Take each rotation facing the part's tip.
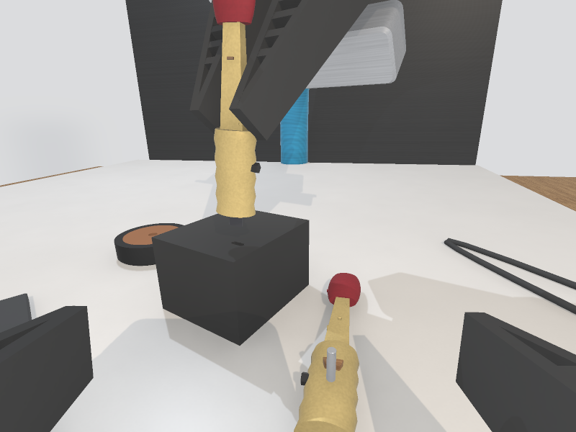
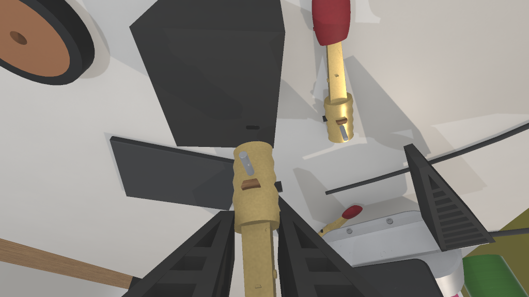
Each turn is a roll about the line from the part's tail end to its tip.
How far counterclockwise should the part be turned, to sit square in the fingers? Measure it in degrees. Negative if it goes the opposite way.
13

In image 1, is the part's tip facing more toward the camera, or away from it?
away
